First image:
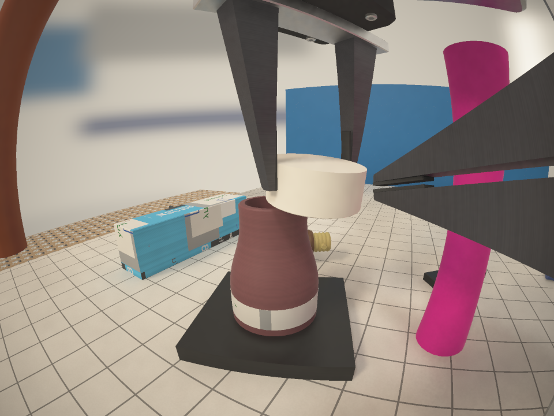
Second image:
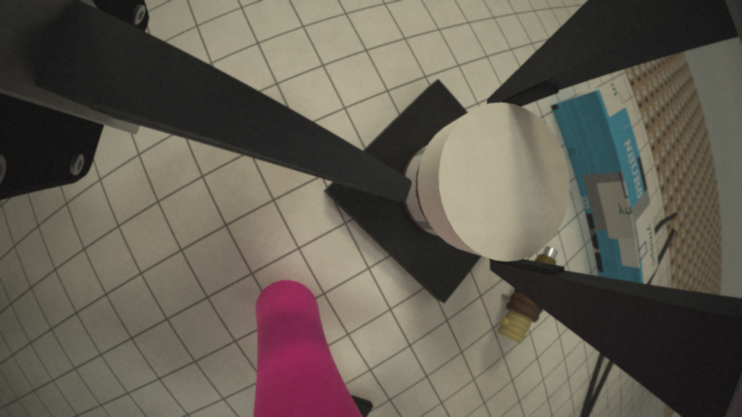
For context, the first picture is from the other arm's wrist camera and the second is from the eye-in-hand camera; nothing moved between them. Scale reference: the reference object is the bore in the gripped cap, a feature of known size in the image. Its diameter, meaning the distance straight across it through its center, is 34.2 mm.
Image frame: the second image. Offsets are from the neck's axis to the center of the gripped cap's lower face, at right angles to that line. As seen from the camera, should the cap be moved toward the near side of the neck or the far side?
far

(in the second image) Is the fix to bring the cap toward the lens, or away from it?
Away from the lens, 25.4 mm.

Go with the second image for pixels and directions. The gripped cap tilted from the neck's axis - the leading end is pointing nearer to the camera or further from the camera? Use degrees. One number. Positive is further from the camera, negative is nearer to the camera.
8
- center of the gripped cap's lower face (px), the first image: [313, 200]
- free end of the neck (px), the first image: [272, 201]
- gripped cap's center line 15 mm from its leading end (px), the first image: [317, 164]
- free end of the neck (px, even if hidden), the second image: [532, 180]
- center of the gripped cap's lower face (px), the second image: [481, 184]
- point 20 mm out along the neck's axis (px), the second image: [578, 175]
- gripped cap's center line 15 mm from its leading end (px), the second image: [510, 181]
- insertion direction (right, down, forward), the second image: [-0.29, 0.00, 0.96]
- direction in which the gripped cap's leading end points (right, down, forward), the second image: [-0.15, -0.01, 0.99]
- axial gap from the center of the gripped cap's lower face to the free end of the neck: 0.43 cm
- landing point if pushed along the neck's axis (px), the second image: [473, 185]
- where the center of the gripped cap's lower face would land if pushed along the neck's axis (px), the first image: [313, 211]

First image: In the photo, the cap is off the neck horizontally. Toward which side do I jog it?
The left side

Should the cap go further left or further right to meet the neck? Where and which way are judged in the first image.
left
